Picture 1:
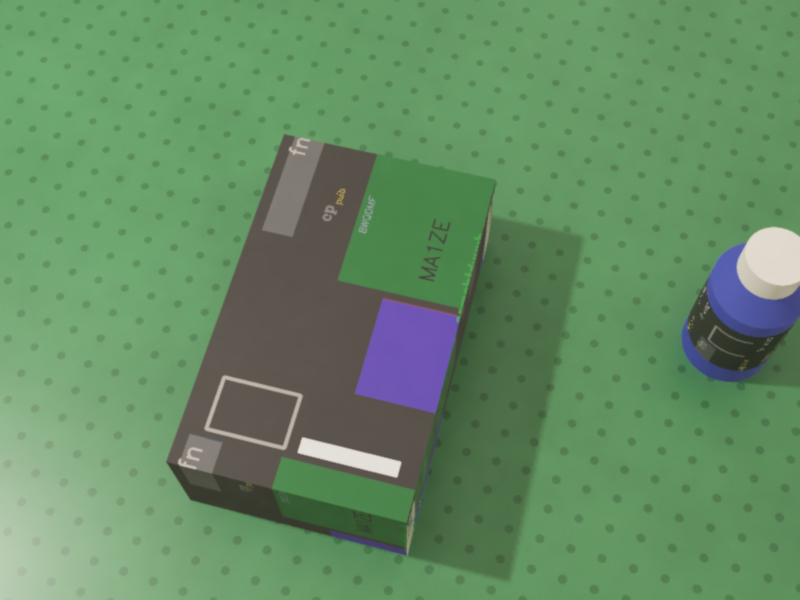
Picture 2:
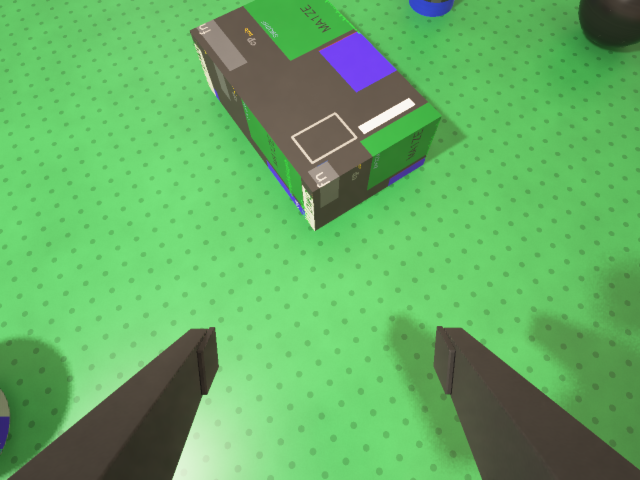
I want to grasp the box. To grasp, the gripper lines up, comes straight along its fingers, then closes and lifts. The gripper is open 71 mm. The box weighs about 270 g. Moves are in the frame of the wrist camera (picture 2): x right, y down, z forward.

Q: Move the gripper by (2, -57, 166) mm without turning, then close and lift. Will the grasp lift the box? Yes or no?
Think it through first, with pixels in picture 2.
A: Open fingertips: (275, 210) and (373, 209)
Their height above the table: 20 mm
Way in: clear.
The fingers overlap it by 20 mm from their tips.
They meet a corner or a slope.
That's too steep for friction to hold.
Answer: No
